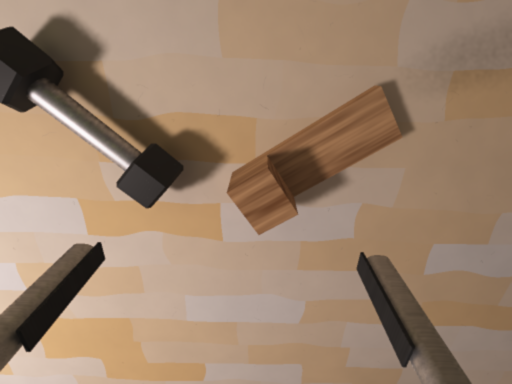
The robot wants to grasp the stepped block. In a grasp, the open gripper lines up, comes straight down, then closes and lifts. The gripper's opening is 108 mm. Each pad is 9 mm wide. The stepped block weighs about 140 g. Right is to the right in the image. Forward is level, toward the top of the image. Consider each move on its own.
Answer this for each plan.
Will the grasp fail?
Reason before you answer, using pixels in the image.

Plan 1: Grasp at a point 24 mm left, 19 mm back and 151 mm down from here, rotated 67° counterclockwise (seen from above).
Open fingertips: (203, 214) and (246, 119)
Their height above the table: 32 mm
Way in: clear.
Between the pads: nothing. They close 6 mm to the side of it.
Answer: Yes

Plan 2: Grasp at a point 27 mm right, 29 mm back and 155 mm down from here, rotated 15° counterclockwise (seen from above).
Open fingertips: (223, 189) and (330, 167)
Their height above the table: 28 mm
Way in: clear.
The fingers overlap it by 25 mm from their tips.
Width at the pads: 49 mm
Once gripped, the pads press on it about 15° from head-on.
Weight: about 140 g
Center of mass: (292, 171), 37 mm horizontally from the middle of where it's gripped
The pads can hold that.
Answer: No

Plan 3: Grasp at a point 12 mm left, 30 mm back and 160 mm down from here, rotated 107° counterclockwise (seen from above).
Open fingertips: (220, 126) and (250, 222)
Their height above the table: 23 mm
Way in: clear.
The fingers overlap it by 29 mm from their tips.
They meet a corner or a slope.
That's too steep for friction to hold.
Answer: Yes
